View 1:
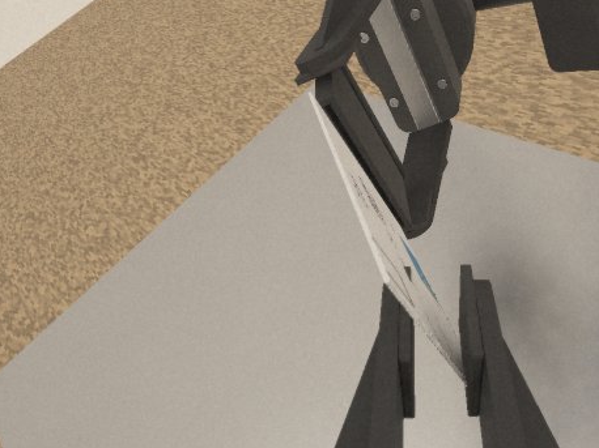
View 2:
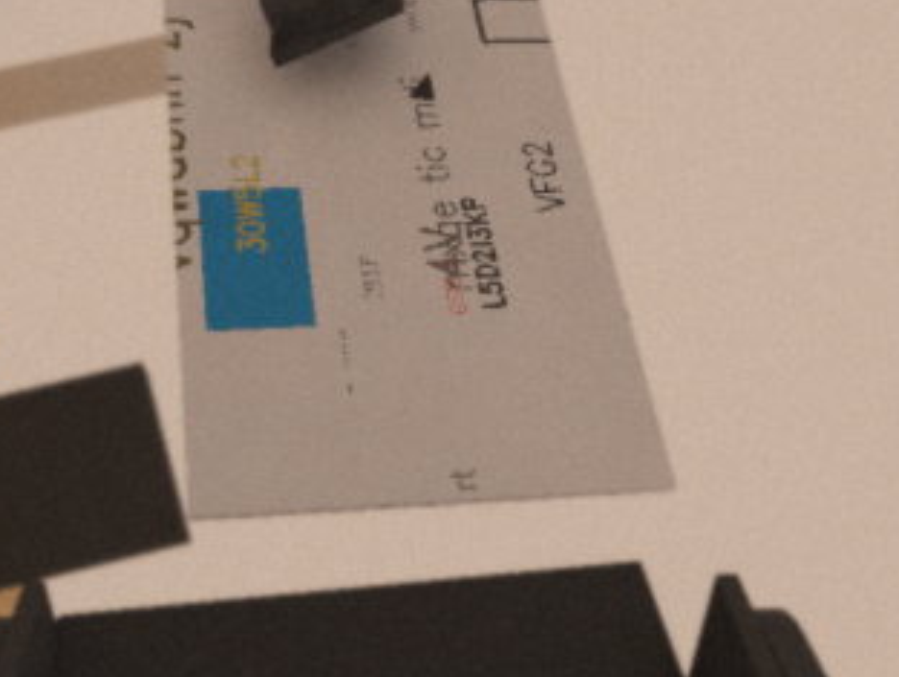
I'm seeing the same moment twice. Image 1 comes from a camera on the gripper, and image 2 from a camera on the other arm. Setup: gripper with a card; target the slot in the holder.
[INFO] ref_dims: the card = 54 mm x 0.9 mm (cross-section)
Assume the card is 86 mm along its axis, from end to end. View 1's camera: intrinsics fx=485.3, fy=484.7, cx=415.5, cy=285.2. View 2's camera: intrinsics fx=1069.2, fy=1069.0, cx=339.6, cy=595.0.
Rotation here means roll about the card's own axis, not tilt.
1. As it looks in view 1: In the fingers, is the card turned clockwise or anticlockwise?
Anticlockwise

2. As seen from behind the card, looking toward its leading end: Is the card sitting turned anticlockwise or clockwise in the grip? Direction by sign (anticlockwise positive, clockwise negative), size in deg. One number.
25

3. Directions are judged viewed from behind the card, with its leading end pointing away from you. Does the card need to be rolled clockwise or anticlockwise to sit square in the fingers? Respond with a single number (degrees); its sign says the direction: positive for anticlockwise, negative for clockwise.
-25

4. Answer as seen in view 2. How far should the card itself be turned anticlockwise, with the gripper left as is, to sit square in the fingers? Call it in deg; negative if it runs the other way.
25
